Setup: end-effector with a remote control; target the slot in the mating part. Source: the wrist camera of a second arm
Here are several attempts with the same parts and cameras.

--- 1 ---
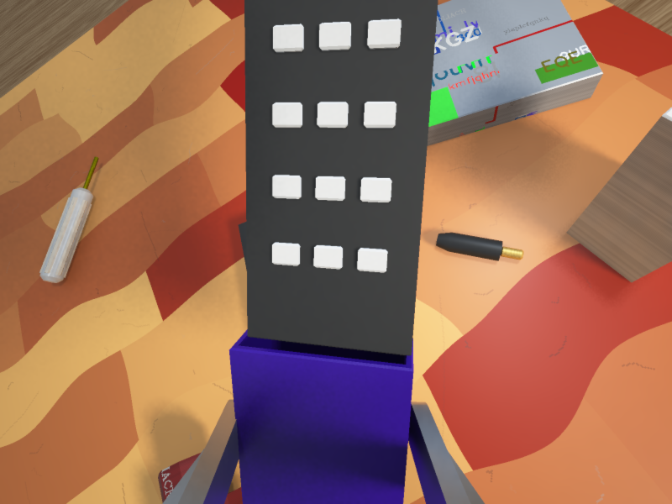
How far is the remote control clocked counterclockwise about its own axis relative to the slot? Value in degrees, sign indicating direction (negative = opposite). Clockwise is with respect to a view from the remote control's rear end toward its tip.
0

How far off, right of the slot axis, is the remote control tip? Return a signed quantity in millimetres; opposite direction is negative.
1.2
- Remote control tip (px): (334, 331)
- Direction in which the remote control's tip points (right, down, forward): [-0.03, 0.98, 0.17]

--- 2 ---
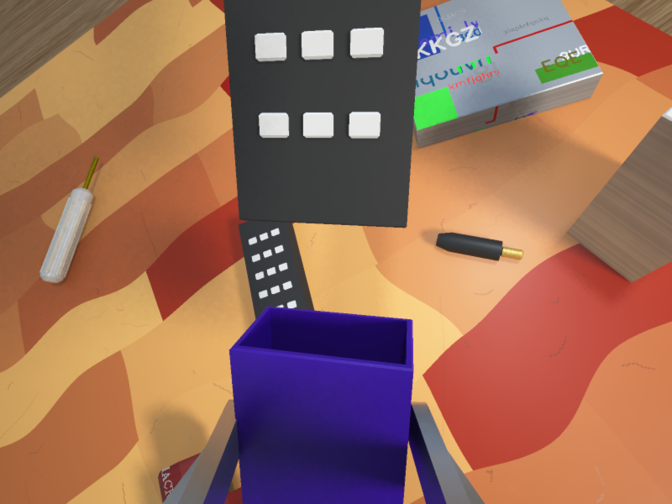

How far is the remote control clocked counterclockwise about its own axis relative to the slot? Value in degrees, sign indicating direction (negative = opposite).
0

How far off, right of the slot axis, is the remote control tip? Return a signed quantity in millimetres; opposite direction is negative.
0.0
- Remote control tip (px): (328, 216)
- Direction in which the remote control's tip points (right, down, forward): [-0.01, 0.96, 0.29]

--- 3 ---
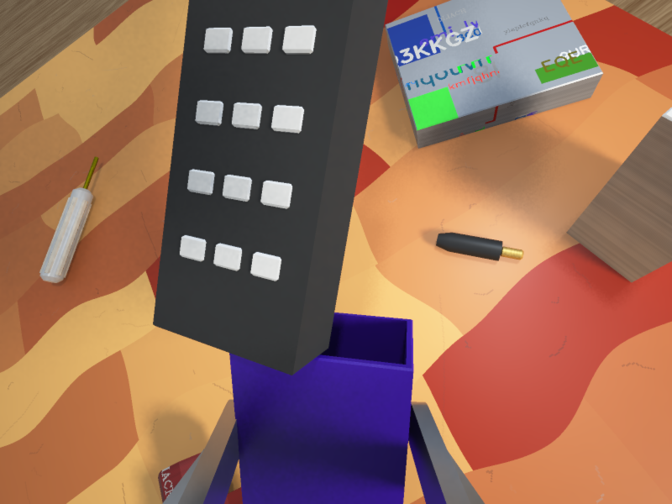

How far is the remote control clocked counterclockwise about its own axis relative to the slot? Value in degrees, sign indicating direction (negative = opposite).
-12

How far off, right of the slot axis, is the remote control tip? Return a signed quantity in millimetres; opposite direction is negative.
-17.9
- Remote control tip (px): (242, 337)
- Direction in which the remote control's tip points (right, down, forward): [-0.17, 0.98, 0.12]

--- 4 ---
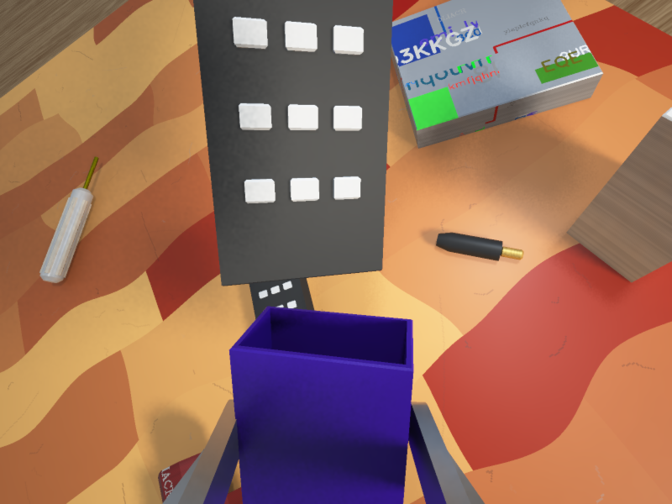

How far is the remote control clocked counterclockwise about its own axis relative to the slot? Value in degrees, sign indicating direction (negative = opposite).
27

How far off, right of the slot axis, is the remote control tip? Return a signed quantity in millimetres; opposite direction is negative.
-6.0
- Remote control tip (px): (299, 265)
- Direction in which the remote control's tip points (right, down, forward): [0.00, 0.96, 0.29]

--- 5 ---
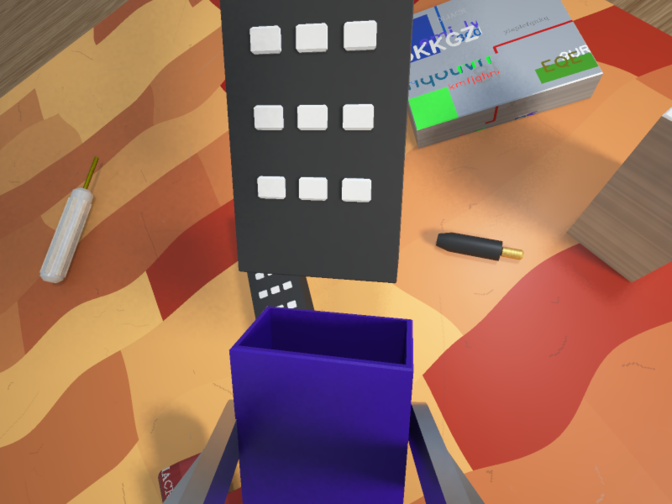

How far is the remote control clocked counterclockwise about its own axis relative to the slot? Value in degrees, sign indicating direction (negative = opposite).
0

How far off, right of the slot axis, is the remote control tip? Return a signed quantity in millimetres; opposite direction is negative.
-1.1
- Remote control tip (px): (323, 265)
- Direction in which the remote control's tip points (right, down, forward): [-0.01, 0.96, 0.28]

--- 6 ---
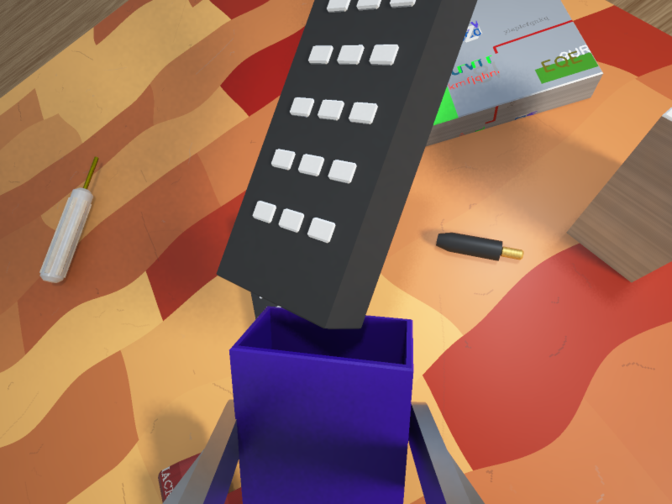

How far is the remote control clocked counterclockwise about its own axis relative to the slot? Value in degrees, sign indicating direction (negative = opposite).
-23

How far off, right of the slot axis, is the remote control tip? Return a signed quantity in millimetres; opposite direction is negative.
-9.1
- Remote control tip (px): (286, 301)
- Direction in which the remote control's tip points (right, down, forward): [-0.34, 0.94, -0.01]

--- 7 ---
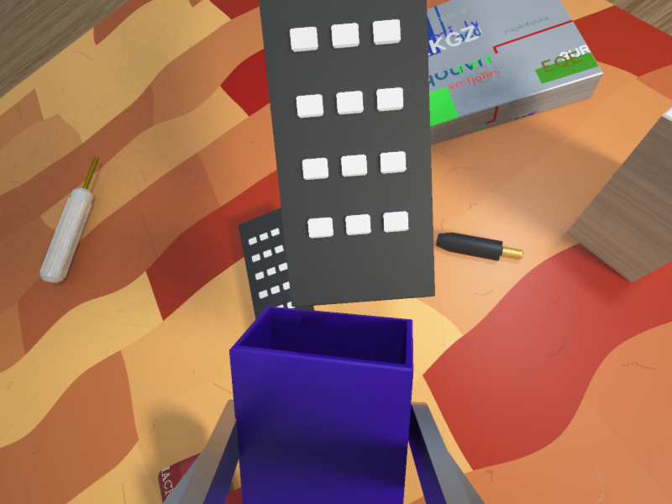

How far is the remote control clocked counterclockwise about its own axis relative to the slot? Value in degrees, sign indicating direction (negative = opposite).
11

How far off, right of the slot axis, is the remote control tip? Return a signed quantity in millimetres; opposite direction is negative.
7.4
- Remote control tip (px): (360, 291)
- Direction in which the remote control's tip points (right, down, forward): [0.08, 0.98, 0.19]

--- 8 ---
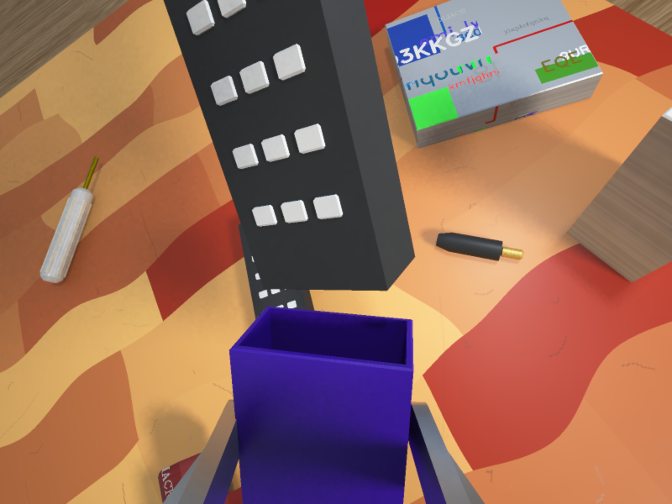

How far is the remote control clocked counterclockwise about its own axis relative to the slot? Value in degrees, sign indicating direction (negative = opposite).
-20

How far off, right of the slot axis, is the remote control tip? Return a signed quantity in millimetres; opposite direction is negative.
1.9
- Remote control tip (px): (337, 274)
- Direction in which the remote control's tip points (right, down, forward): [0.25, 0.92, 0.30]
